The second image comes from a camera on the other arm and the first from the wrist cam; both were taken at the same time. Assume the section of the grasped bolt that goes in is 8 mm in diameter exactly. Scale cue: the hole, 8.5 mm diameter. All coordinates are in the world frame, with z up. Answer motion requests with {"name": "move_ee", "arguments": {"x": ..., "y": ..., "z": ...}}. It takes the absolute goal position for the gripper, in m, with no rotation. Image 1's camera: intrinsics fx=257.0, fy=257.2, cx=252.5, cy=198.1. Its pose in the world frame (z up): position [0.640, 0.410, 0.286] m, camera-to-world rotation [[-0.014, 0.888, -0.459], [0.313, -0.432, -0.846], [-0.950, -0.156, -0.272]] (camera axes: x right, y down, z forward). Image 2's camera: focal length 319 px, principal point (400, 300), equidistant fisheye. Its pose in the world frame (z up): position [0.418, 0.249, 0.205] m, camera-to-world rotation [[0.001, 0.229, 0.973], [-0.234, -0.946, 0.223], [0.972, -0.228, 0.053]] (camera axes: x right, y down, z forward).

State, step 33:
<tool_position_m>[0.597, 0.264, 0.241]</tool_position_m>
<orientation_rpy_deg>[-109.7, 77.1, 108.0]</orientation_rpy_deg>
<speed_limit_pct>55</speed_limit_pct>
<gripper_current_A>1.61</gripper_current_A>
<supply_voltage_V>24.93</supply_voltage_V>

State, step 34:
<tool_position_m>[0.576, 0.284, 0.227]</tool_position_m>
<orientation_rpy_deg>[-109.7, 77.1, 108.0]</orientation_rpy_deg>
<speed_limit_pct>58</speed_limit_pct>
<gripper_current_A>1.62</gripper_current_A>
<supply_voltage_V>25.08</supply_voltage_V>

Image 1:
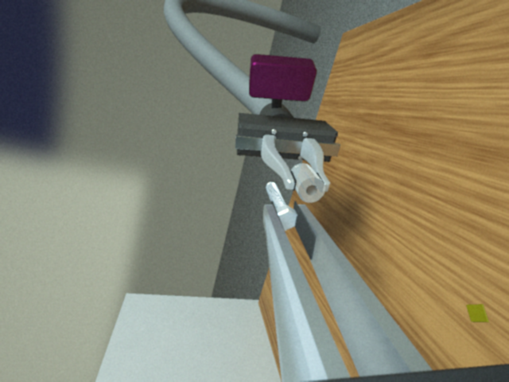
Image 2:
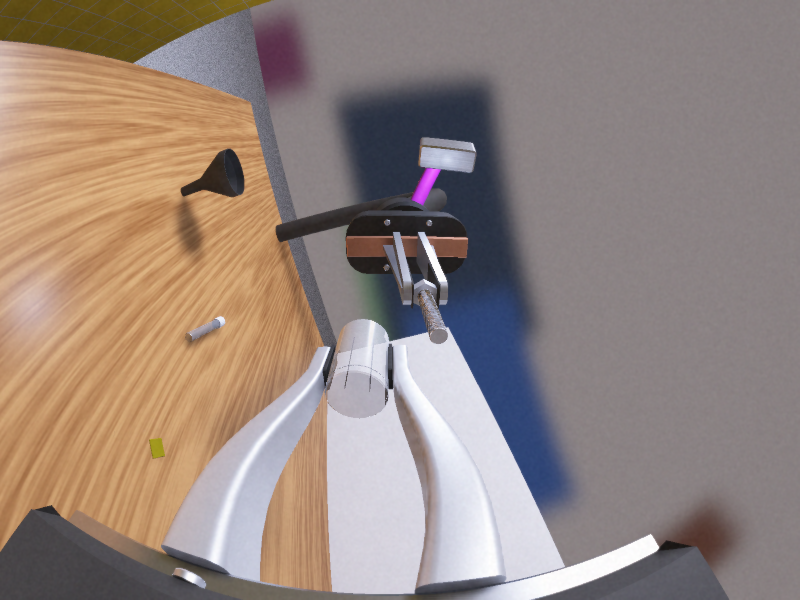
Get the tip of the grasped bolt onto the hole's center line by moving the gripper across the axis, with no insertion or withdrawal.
{"name": "move_ee", "arguments": {"x": 0.576, "y": 0.290, "z": 0.197}}
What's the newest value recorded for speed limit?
58%
